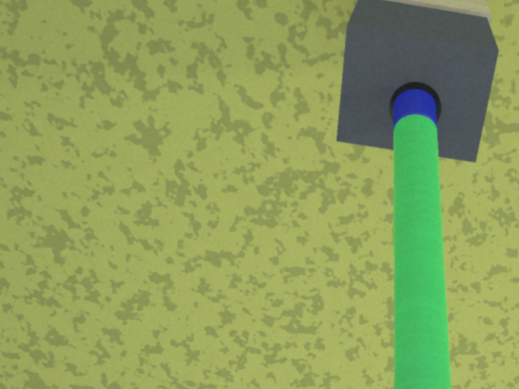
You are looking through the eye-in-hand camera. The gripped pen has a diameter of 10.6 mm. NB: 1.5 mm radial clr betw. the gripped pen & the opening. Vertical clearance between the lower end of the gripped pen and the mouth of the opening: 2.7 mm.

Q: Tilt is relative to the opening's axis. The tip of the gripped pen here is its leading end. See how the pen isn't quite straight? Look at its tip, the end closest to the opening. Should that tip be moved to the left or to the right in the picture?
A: Right
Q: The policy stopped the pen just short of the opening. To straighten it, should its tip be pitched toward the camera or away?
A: Its tip should be pitched away from the camera.
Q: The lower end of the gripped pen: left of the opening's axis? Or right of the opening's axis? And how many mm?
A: 0 mm
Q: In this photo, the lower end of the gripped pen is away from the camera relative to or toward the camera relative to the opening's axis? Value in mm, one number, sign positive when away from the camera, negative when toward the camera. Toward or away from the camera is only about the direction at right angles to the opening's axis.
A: -2
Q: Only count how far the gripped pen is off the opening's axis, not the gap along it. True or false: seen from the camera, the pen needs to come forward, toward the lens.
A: False
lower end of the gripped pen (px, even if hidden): (414, 104)
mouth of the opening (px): (415, 108)
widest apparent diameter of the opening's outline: 53 px
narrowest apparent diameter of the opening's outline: 52 px
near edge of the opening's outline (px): (416, 81)
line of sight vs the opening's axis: 17.0 degrees
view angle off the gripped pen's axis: 36.3 degrees
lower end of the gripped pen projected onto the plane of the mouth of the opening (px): (414, 101)
